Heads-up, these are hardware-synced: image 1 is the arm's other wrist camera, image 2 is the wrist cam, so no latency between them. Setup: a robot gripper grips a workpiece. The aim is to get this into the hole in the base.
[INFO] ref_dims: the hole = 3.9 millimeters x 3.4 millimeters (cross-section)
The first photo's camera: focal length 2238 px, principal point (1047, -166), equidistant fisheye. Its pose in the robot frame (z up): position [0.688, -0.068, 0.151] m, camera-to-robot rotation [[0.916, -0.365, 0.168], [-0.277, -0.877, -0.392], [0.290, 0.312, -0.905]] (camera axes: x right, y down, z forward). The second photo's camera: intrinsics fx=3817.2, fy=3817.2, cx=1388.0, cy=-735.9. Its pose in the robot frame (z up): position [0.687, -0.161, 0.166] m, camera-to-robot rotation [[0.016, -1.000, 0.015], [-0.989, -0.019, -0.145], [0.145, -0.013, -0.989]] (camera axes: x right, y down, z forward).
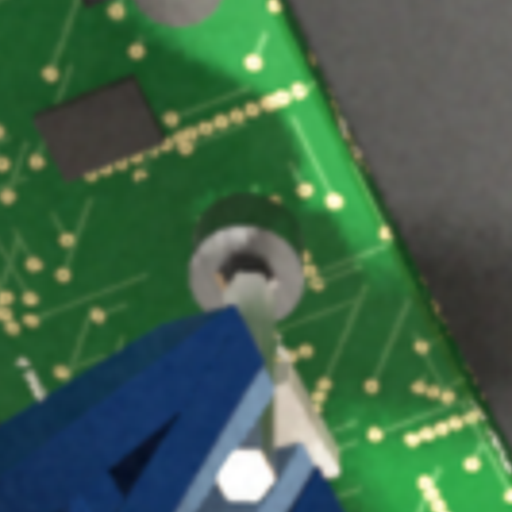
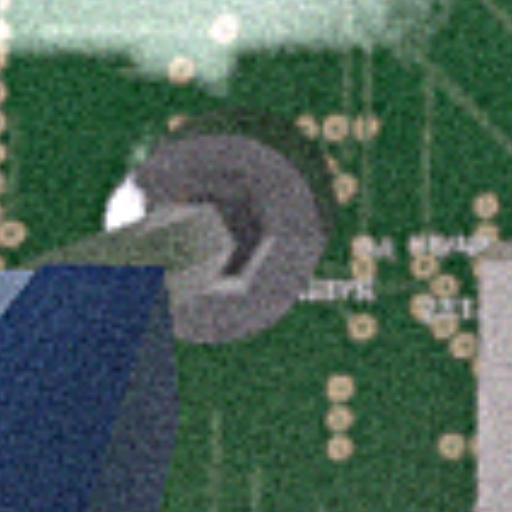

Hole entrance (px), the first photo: (246, 277)
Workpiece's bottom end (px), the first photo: (249, 293)
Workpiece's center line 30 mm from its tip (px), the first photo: (244, 463)
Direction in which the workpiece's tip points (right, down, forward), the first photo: [-0.32, -0.13, 0.94]
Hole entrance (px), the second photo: (213, 238)
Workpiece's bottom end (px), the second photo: (190, 245)
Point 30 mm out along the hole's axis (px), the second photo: (61, 466)
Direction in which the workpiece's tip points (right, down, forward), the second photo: [0.02, 0.11, 0.99]
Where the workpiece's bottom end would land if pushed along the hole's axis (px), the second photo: (203, 225)
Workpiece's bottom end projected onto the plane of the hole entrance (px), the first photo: (250, 271)
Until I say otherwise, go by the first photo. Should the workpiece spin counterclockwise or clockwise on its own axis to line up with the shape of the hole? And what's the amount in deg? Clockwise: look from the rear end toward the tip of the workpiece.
0°
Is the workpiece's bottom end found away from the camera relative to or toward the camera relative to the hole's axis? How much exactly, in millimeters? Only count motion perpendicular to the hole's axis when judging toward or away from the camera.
Toward, 1 mm
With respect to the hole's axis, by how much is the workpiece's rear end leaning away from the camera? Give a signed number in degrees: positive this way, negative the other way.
-11
